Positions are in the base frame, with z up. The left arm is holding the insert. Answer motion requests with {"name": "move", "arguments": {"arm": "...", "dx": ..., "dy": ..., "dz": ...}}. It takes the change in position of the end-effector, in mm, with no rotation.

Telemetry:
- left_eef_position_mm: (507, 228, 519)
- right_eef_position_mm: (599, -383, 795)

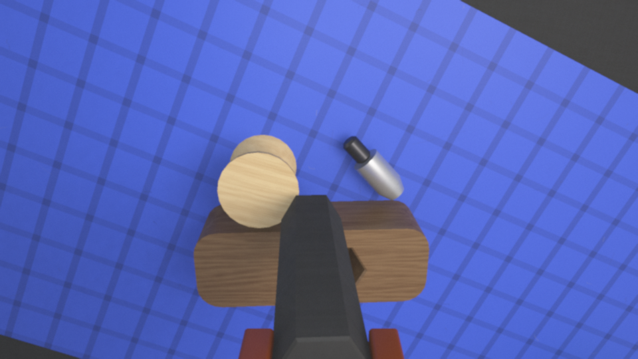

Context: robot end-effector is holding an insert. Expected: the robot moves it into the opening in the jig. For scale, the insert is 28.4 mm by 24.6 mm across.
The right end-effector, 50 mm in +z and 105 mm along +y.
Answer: {"name": "move", "arguments": {"arm": "right", "dx": 0, "dy": 105, "dz": 50}}
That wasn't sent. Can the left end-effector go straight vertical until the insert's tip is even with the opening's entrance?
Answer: {"name": "move", "arguments": {"arm": "left", "dx": 0, "dy": 0, "dz": -2}}
